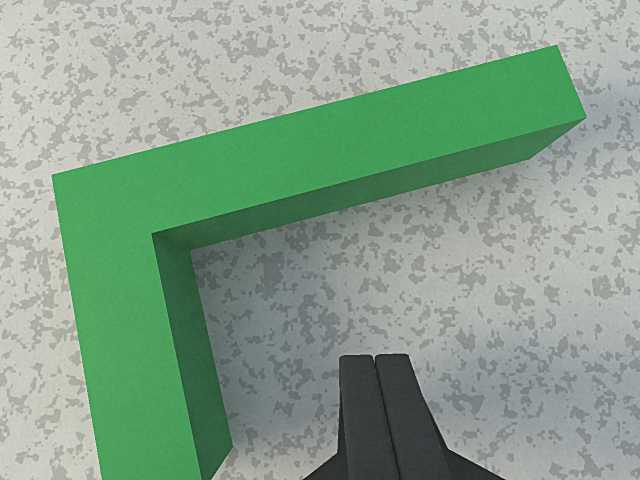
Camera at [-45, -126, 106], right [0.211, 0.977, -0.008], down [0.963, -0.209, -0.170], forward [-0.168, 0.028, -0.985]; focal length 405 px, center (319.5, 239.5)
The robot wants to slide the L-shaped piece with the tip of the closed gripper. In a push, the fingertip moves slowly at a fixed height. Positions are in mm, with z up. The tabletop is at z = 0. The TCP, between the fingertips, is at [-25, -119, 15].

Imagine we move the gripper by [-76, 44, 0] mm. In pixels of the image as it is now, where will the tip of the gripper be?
[476, 44]

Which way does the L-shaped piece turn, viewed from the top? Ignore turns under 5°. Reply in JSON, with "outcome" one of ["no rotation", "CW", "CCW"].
{"outcome": "CCW"}
